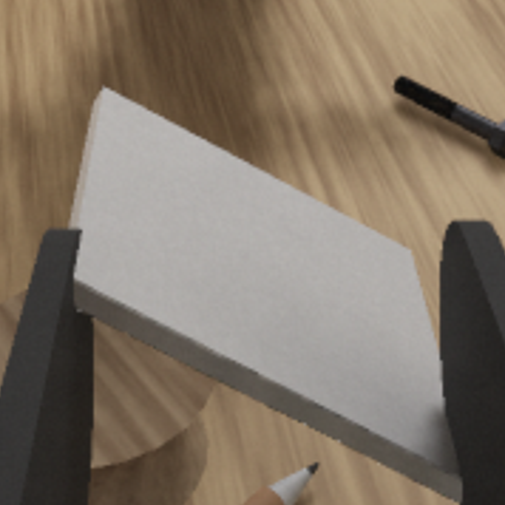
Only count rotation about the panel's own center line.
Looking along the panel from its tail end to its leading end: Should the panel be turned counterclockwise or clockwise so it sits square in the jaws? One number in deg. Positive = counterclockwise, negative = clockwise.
31
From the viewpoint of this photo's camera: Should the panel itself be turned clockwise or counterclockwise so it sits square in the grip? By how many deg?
counterclockwise, 31°
